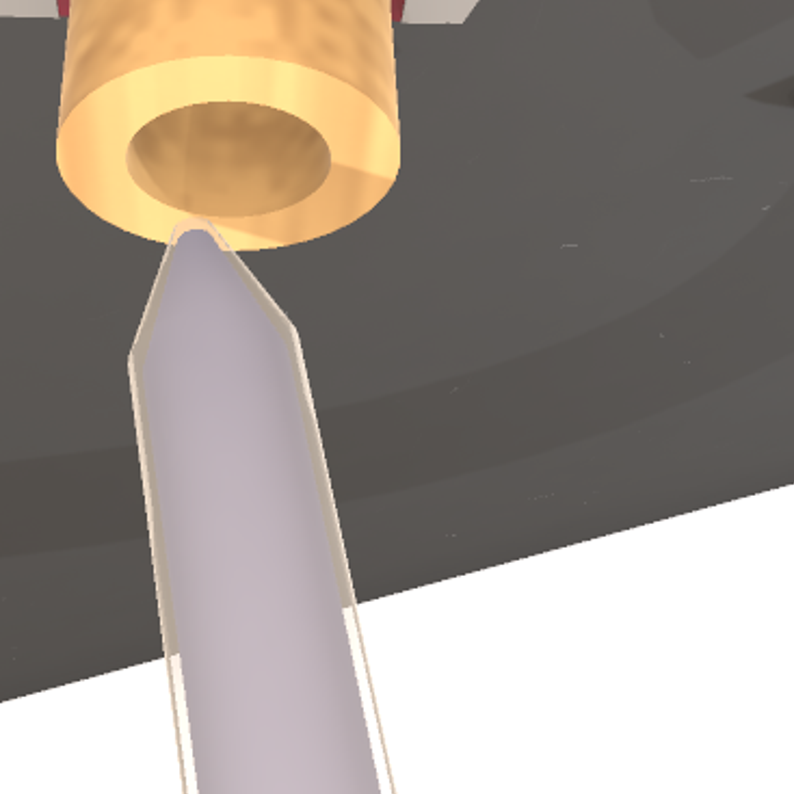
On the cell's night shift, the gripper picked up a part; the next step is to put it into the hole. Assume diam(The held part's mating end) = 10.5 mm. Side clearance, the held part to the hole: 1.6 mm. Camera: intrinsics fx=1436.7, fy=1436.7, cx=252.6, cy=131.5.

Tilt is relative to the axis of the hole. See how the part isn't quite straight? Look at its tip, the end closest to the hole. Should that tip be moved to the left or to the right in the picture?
Right

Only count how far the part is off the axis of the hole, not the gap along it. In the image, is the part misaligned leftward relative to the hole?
Yes

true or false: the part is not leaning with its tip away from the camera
false
